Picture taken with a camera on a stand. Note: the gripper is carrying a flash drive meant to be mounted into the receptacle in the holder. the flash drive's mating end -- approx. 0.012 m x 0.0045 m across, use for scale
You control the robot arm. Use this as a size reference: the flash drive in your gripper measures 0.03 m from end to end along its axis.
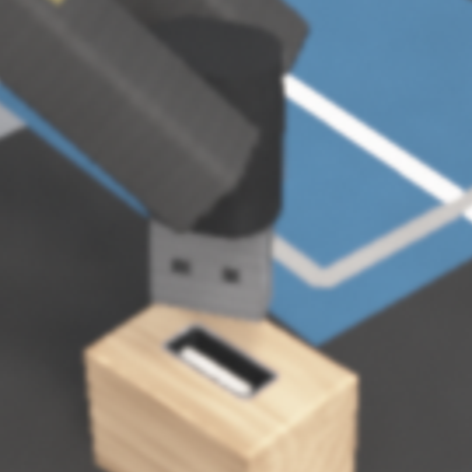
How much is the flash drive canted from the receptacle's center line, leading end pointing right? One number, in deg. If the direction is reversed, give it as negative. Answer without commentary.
-1.6

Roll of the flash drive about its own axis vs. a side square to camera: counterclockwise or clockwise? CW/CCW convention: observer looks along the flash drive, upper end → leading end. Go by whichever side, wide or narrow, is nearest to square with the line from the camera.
clockwise

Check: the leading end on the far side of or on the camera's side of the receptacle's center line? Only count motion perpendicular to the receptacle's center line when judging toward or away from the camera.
camera's side

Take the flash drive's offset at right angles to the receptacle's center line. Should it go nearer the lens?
No

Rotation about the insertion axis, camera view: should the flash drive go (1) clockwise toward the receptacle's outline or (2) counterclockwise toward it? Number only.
1

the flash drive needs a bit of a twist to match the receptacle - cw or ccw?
cw

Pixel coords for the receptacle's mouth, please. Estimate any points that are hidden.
(220, 361)

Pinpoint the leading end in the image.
(211, 302)

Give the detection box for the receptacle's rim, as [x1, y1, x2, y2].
[163, 324, 277, 399]

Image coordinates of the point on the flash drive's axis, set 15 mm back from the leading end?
(212, 181)

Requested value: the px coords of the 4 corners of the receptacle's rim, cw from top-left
(163, 346), (195, 324), (277, 376), (246, 399)

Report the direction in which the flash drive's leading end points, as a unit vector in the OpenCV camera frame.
[-0.04, 0.68, 0.73]

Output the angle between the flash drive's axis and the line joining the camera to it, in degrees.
52.1

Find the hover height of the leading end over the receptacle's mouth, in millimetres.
10

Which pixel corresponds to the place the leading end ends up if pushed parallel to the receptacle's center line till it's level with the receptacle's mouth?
(214, 374)
